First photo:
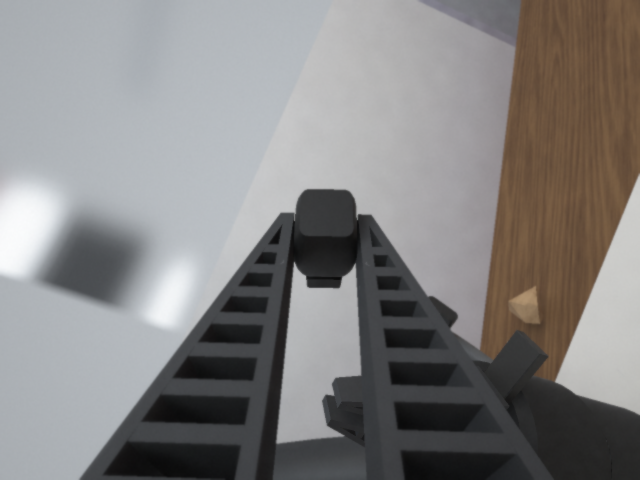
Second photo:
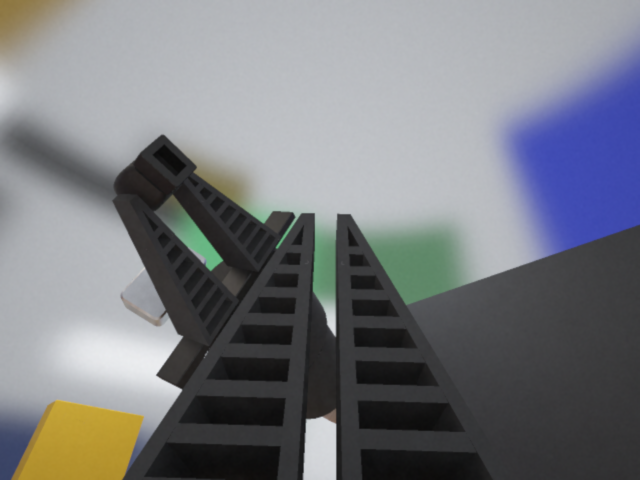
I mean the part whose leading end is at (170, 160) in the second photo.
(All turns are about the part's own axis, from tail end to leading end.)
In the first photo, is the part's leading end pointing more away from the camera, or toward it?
Away
